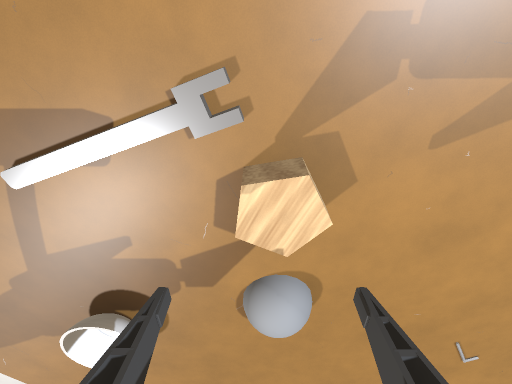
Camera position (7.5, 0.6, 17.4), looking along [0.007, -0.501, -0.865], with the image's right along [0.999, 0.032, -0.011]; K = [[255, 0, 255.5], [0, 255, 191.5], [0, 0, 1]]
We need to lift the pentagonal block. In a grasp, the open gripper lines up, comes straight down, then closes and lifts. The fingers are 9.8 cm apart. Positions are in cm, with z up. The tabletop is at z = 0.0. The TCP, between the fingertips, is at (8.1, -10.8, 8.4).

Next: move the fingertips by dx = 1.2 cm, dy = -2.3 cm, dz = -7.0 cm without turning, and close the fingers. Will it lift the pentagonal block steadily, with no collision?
No.

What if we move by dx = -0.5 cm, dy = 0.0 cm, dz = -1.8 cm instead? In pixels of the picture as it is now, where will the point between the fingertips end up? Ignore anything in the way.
(252, 267)
